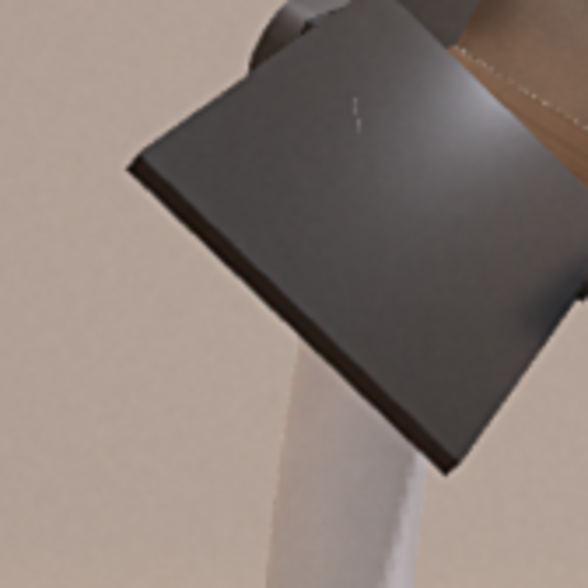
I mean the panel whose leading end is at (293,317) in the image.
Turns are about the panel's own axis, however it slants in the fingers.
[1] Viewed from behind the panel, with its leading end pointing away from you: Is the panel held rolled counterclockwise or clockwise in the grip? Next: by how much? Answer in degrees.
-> 15 deg counterclockwise
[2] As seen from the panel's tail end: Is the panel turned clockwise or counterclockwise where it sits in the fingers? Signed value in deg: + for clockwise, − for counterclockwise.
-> -15
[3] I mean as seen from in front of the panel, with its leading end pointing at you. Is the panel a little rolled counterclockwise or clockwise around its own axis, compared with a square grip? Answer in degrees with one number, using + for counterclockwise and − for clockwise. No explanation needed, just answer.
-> -15
